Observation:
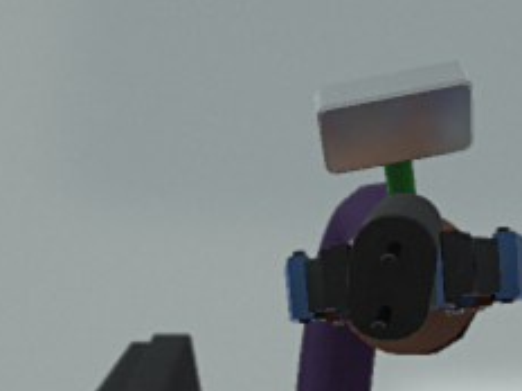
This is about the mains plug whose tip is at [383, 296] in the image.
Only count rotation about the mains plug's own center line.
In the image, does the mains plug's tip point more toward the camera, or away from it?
toward
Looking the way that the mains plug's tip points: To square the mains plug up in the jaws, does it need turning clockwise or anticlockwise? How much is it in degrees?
14 degrees clockwise
